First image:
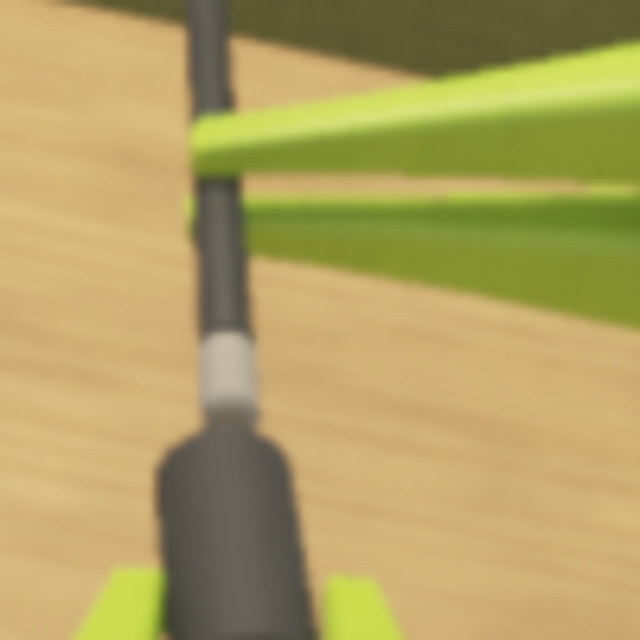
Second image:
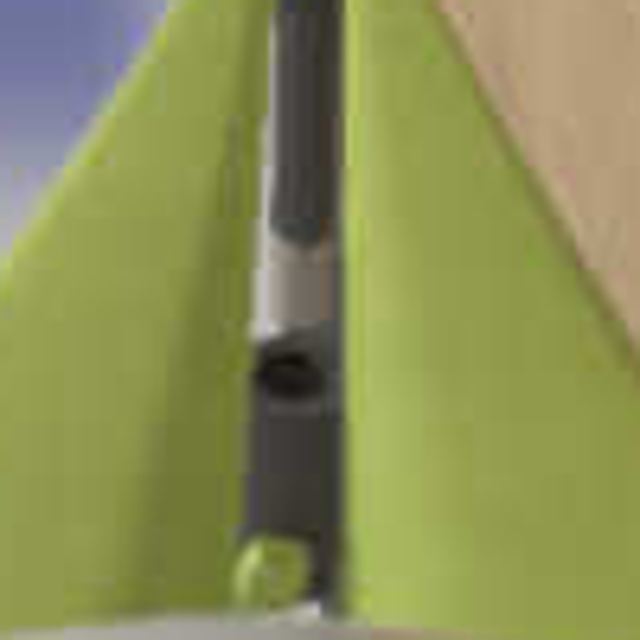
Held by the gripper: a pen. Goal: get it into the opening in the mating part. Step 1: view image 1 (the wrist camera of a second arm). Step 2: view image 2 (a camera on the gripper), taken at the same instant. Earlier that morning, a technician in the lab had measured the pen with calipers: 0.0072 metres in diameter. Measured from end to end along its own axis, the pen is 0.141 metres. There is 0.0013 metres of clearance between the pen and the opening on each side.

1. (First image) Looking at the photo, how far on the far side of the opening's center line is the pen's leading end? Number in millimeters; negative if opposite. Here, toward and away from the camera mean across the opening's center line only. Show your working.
The first image: leading end at [231, 423], opening at [223, 480]
The second image: leading end at [297, 316], opening at [291, 374]
Let g be the gap along the axis, d the offset away from the first image's camera, and s the offset to the right in the first image
s ≈ 1.7 mm
In the first image it looks 6.5 mm out along the axis: 0.67 g - 0.75 d = 6.5
In the second image it looks 0.5 mm across the axis (right is positive): 0.99 d - 0.16 s = 0.5
Solving: g = 10.6 mm, d = 0.8 mm
Final answer: 0.8
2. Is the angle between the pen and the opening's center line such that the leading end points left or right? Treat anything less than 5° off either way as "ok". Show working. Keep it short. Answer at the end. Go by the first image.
Leading end at [231, 423]
50 mm back along its center line: [217, 192]
If it were straight, that would be at [201, 191]
The difference has a component of 15.6 px right
At about 7.27 px/mm, that's 15.6 / 7.27 = 2.1 mm
Its tail end leans asin(2.1 / 50) = 2° that way, so its leading end points left
Final answer: ok
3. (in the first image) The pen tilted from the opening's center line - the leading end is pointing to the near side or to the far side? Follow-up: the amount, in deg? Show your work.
Leading end at [231, 423]
50 mm back along its center line: [217, 192]
If it were straight, that would be at [201, 191]
The difference has a component of 2.7 px to the far side
At about 6.06 px/mm, that's 2.7 / 6.06 = 0.4 mm
Its tail end leans asin(0.4 / 50) = 0° that way
Final answer: 0°
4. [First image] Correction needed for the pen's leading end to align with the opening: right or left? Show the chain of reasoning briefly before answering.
Leading end at [231, 423], opening at [223, 480]
Gap along the axis ≈ 10.7 mm
Pushed straight in, it lands at [238, 483]
Its miss has a component of 15.1 px right
Scale that way ≈ 8.85 px/mm
Offset = 15.1 / 8.85 = 1.7 mm
Final answer: left
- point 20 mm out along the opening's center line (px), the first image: [210, 370]
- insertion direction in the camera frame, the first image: [0.09, 0.65, -0.76]
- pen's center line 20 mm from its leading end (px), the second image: [302, 184]
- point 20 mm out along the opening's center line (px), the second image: [296, 245]
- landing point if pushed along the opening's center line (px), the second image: [295, 384]
